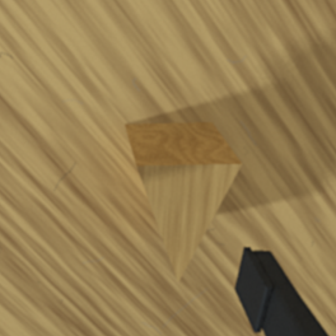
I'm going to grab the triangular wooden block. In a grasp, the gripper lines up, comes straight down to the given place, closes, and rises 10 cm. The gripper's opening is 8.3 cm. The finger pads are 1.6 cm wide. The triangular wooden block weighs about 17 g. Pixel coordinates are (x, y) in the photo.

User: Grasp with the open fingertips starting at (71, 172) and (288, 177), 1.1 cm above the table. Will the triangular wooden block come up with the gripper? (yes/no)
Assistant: yes
